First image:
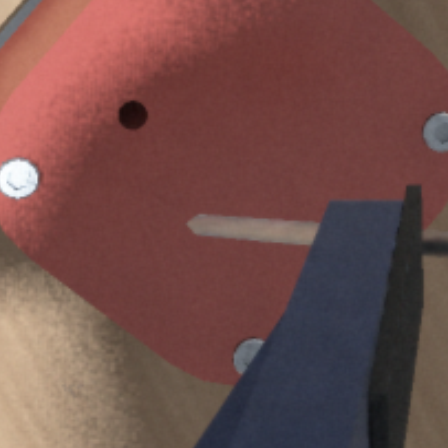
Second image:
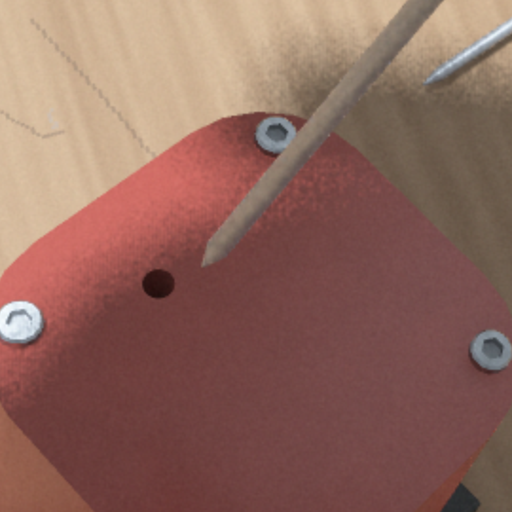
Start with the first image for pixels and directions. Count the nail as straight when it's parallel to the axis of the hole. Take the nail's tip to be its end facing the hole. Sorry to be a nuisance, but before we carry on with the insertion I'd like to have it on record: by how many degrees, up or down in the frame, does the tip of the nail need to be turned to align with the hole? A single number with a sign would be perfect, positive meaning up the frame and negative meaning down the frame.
+7.5°
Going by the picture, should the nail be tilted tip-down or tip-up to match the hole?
tip-up
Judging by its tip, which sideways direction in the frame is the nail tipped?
Left
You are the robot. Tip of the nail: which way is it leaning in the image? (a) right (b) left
b
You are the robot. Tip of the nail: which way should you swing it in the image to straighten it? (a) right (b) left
a
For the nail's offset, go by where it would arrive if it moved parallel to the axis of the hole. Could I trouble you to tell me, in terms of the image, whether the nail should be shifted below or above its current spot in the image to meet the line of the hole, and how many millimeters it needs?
Above, 7.3 mm
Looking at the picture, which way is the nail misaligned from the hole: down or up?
Down
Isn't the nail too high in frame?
No
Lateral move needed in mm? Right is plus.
-2.7 mm
